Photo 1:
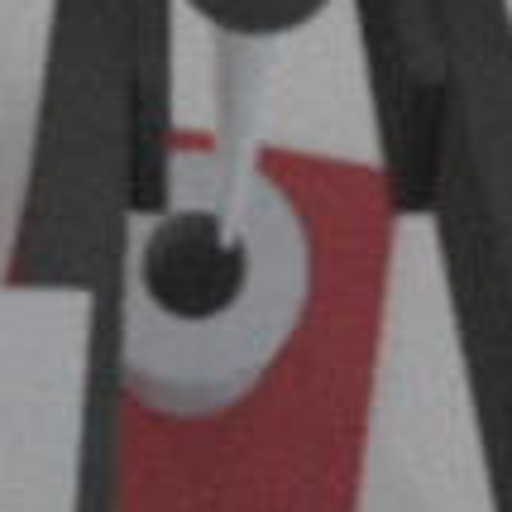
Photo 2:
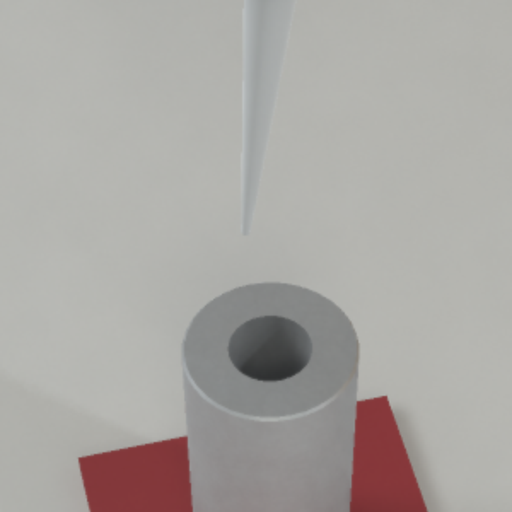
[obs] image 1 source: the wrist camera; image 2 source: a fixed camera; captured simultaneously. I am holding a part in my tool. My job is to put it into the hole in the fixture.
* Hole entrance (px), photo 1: [194, 264]
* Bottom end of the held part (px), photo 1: [226, 241]
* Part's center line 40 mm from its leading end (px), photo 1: [247, 48]
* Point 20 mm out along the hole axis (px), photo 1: [197, 233]
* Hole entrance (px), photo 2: [270, 348]
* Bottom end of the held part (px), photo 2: [245, 231]
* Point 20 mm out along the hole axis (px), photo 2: [269, 252]
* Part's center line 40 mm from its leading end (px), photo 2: [266, 29]
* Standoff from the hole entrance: 23.9 mm
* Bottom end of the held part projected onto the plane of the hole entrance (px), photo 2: [248, 347]
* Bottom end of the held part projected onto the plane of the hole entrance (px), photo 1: [218, 277]

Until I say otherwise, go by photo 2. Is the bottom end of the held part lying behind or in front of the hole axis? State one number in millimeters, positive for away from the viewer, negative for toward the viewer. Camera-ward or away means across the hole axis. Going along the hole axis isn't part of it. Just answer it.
0.2

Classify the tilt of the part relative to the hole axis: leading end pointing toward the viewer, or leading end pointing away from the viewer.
Away

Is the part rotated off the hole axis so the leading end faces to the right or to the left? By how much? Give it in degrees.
Left, 4.1 degrees

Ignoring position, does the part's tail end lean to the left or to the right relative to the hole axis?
Right

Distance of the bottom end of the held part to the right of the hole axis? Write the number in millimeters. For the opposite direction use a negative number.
-3.1

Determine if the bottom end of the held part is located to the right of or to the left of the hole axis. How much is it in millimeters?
Left, 3.1 mm

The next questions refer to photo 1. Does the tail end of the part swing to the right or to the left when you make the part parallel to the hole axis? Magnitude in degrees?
Left, 0.2 degrees
